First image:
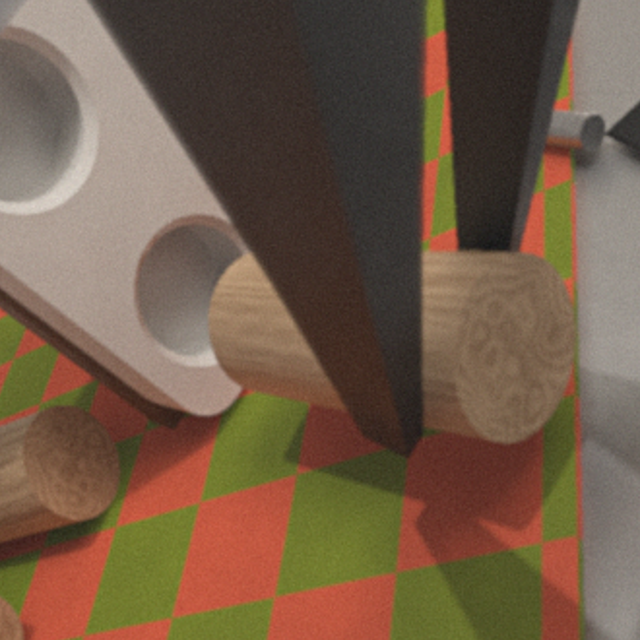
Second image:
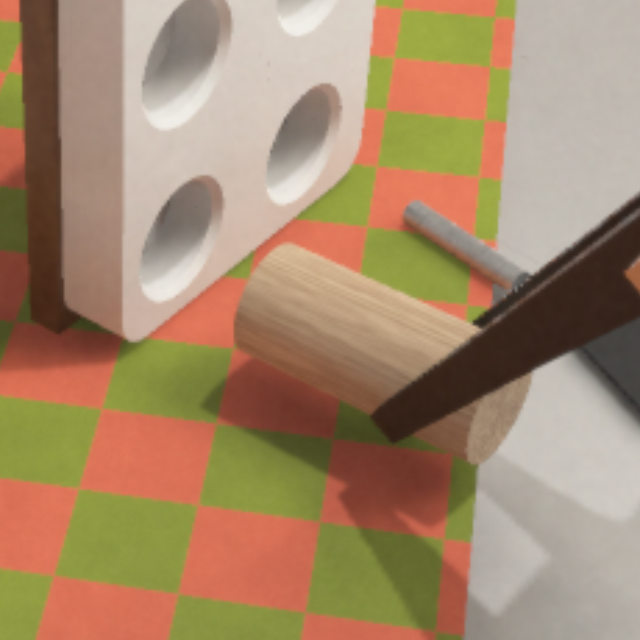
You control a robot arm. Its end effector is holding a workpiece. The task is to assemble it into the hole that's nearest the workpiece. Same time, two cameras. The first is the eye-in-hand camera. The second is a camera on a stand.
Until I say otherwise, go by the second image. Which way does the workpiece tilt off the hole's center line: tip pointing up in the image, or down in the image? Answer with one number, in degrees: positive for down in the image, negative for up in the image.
1
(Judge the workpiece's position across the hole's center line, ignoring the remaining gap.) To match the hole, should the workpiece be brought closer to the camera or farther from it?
Farther
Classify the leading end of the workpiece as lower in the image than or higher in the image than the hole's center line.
lower
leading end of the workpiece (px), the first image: (268, 322)
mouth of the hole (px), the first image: (201, 291)
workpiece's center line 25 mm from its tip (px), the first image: (354, 331)
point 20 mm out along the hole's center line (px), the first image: (255, 297)
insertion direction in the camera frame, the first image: [-0.66, -0.18, 0.73]
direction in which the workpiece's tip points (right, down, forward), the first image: [-0.66, -0.16, 0.73]
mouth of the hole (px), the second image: (182, 239)
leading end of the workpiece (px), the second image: (268, 298)
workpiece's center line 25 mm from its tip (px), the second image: (360, 341)
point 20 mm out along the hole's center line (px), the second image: (250, 272)
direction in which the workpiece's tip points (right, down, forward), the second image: [-0.76, -0.41, 0.50]
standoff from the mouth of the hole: 2.89 cm
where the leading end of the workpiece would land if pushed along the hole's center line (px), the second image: (169, 249)
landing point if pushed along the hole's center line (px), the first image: (189, 310)
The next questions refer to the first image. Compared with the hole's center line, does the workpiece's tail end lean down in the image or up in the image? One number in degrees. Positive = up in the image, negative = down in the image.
1
